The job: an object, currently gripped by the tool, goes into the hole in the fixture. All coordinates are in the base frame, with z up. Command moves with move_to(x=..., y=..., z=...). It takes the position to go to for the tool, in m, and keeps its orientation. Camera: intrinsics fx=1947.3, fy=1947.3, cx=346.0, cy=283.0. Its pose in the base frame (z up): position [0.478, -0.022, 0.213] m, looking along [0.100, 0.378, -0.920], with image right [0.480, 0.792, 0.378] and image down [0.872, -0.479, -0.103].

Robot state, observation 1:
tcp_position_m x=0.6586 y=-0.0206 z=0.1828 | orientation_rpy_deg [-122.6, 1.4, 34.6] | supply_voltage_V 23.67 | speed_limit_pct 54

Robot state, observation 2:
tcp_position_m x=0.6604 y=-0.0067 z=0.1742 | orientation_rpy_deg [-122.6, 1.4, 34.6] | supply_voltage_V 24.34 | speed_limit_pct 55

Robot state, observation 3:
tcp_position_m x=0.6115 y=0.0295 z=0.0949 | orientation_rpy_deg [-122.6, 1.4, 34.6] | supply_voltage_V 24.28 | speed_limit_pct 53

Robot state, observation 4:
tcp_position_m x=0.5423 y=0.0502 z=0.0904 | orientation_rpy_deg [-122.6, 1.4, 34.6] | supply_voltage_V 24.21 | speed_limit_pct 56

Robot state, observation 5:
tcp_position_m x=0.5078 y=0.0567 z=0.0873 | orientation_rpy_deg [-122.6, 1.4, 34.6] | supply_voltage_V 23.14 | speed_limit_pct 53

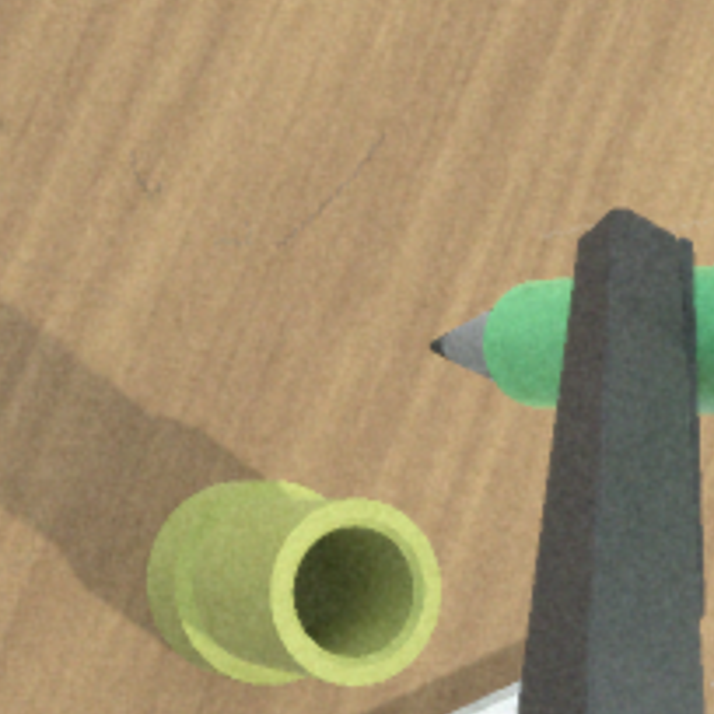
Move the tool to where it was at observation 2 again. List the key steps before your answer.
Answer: Now at x=0.5078 y=0.0567 z=0.0873
Move by x=0.1526 y=-0.0634 z=0.0869
x: 0.5078 + 0.1526 = 0.6604
y: 0.0567 - 0.0634 = -0.0067
z: 0.0873 + 0.0869 = 0.1742
=> move_to(x=0.6604, y=-0.0067, z=0.1742)
